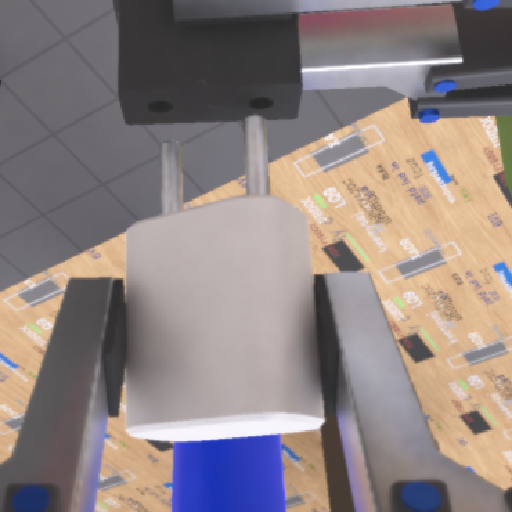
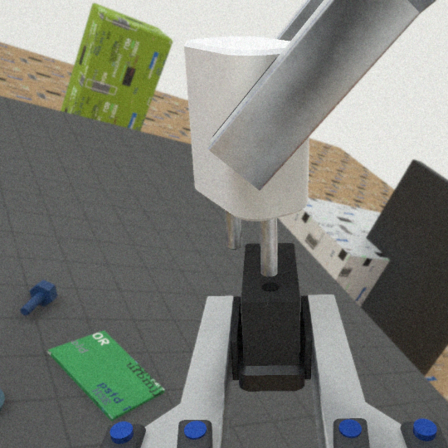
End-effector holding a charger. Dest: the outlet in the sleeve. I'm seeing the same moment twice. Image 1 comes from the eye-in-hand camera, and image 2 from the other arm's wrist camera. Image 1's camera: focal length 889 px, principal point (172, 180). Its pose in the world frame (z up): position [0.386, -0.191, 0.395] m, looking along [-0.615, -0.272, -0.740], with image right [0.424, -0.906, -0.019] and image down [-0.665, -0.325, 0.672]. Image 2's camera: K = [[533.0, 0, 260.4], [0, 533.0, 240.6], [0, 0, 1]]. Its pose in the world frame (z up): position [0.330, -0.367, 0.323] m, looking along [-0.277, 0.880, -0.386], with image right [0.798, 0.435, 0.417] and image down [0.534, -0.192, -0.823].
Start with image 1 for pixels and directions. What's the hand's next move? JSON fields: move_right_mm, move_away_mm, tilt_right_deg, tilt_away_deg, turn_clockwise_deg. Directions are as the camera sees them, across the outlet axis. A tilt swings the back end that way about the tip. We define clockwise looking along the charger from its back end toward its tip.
{"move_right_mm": 0.0, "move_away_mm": -5.2, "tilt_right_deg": -1, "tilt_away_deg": 0, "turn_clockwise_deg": 32}

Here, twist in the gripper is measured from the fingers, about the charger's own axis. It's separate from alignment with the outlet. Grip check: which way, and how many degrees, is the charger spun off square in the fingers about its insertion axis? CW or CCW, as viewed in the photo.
CCW 32°

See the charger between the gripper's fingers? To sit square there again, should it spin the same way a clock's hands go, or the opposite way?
It should spin the same way as a clock's hands, by 32°.

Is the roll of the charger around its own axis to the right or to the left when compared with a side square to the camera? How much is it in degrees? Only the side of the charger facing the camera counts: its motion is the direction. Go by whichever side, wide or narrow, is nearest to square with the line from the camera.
31° left
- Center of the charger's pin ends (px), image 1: (211, 131)
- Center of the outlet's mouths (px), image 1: (210, 105)
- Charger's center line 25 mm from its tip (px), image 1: (216, 255)
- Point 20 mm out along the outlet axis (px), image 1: (213, 204)
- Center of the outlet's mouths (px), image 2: (270, 269)
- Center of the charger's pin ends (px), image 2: (250, 260)
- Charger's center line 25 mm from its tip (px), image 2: (248, 172)
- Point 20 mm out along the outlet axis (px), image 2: (269, 201)
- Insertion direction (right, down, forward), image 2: [0.02, 0.90, 0.43]
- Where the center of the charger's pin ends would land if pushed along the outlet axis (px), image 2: (251, 269)
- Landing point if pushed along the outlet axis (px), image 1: (210, 117)
